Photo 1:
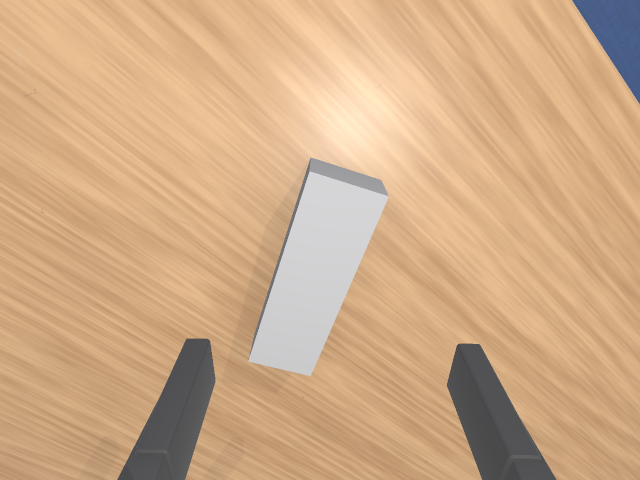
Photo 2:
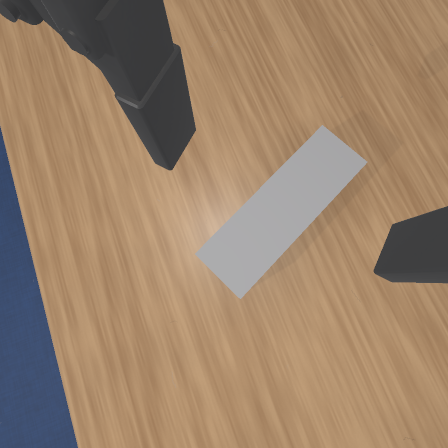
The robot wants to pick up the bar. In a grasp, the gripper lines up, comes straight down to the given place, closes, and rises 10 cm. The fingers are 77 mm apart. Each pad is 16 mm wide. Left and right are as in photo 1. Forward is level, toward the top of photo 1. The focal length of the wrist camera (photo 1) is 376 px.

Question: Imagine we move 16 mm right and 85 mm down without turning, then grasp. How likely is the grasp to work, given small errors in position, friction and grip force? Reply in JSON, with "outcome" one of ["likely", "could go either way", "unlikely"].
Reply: {"outcome": "could go either way"}

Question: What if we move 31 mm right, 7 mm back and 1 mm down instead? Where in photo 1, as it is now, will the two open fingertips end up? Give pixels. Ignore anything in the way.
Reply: (310, 375) and (539, 379)

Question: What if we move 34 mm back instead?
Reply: (225, 430) and (436, 433)
